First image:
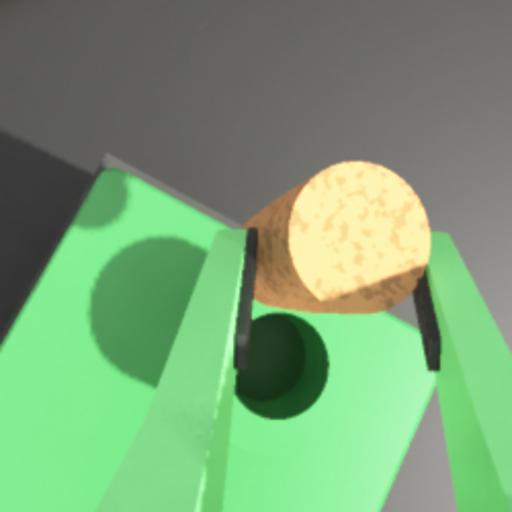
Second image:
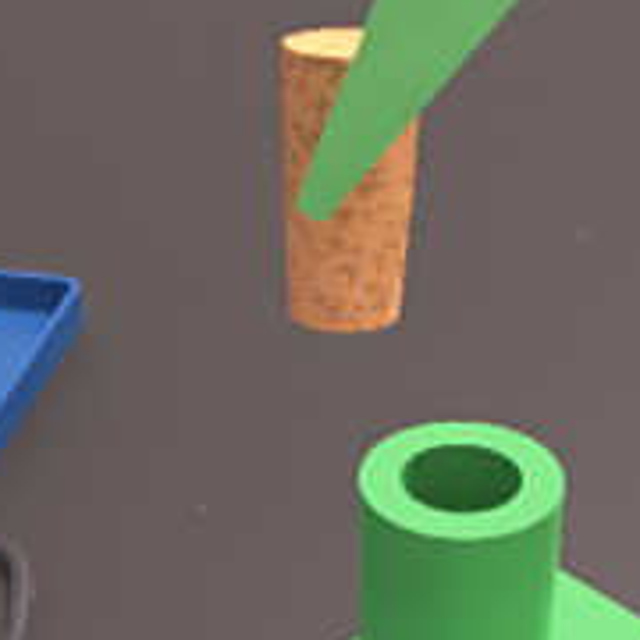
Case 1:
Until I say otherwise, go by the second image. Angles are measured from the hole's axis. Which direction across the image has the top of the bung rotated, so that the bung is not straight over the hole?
Right
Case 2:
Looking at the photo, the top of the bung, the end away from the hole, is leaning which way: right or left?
right
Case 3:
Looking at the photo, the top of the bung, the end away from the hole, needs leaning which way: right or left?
left
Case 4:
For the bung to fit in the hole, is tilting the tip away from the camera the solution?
Yes
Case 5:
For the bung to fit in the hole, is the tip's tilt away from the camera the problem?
No
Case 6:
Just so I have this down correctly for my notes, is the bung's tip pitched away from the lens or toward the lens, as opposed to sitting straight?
Toward
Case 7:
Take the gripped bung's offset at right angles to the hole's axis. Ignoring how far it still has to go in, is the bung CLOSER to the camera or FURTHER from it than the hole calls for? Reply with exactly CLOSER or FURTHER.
FURTHER
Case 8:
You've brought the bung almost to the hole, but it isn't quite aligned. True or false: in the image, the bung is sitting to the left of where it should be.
True
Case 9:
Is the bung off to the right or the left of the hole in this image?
The left
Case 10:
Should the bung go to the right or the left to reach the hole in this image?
The right
